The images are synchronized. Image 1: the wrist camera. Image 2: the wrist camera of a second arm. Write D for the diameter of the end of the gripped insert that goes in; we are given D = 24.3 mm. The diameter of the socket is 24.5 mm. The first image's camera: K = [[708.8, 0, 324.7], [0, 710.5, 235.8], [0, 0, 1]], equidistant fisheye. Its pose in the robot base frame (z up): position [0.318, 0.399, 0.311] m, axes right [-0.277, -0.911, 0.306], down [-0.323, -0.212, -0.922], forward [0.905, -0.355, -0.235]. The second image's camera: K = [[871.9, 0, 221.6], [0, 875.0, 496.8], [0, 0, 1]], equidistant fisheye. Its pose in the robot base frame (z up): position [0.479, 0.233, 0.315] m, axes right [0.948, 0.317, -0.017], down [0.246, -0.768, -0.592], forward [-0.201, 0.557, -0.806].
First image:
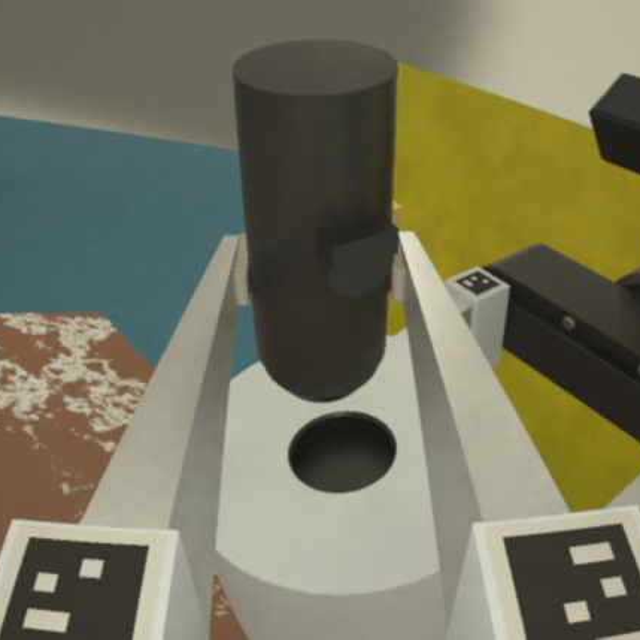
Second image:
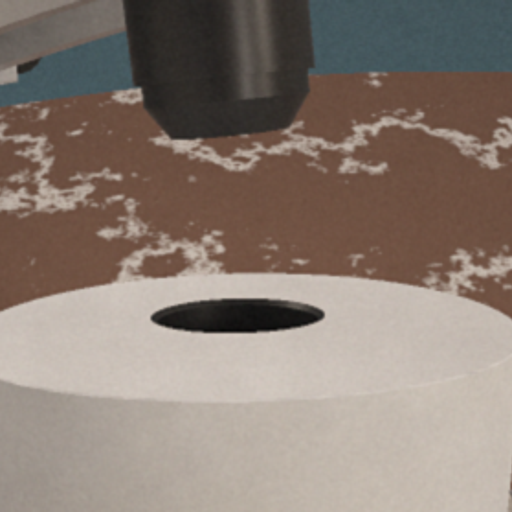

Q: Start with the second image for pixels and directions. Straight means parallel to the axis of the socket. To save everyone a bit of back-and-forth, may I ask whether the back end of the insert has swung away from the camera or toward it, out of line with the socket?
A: Toward
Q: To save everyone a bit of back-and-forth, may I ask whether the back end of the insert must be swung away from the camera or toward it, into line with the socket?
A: Away
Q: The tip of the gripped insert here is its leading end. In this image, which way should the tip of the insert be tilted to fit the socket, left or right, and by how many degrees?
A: Left, 5 degrees
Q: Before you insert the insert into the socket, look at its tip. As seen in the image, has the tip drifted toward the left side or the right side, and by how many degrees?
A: The right side, 5 degrees
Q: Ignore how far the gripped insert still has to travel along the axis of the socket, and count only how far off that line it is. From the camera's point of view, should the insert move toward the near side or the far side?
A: Toward the near side.
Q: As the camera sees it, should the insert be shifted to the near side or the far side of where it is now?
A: the near side
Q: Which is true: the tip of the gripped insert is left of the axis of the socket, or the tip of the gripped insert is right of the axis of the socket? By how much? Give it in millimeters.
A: Left, 0.5 mm
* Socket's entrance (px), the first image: (342, 450)
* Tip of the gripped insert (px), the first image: (321, 372)
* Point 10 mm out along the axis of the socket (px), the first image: (337, 421)
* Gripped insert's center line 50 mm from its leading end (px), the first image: (317, 160)
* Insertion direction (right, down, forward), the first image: [0.12, 0.84, 0.52]
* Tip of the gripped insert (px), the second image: (230, 132)
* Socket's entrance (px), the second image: (237, 314)
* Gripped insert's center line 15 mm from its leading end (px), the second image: (219, 32)
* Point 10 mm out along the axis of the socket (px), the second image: (236, 248)
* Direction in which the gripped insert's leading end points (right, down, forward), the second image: [0.11, 0.88, 0.46]
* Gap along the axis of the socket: 27.2 mm
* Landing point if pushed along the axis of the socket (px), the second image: (234, 311)
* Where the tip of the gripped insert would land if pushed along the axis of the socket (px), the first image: (335, 455)
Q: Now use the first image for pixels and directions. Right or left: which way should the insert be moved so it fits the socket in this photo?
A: right
